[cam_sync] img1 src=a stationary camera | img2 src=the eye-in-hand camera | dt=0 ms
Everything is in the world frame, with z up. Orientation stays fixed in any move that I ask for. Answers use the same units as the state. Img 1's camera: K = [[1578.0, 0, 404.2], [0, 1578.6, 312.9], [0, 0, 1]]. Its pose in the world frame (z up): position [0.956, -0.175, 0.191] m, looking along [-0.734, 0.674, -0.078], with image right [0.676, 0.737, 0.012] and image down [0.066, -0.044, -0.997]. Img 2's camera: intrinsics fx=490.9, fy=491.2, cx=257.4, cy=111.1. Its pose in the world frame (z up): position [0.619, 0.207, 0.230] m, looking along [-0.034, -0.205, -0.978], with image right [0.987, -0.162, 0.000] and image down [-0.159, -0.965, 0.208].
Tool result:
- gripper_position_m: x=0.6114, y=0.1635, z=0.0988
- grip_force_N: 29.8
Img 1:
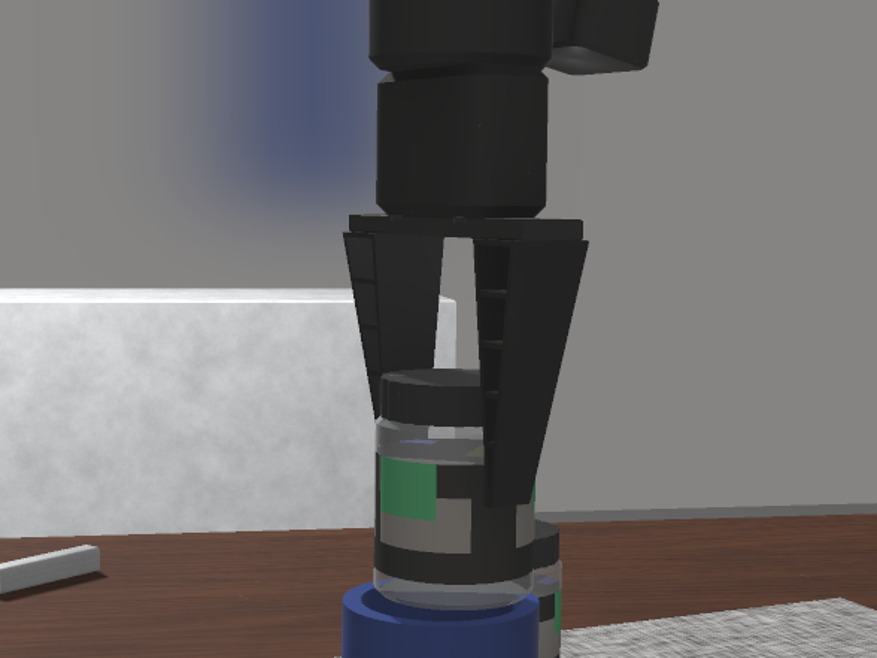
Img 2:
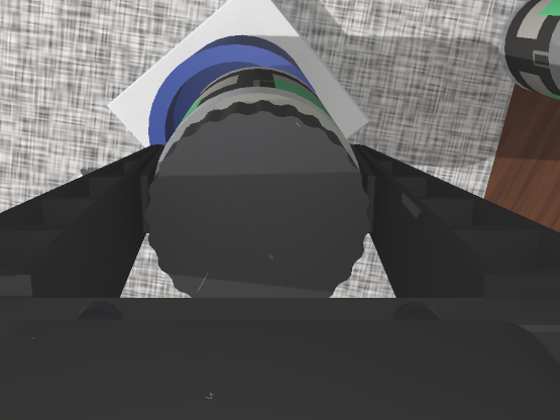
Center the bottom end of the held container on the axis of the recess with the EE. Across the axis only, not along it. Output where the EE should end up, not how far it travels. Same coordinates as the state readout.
x=0.6041, y=0.1651, z=0.0988
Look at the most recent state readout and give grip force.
29.8 N
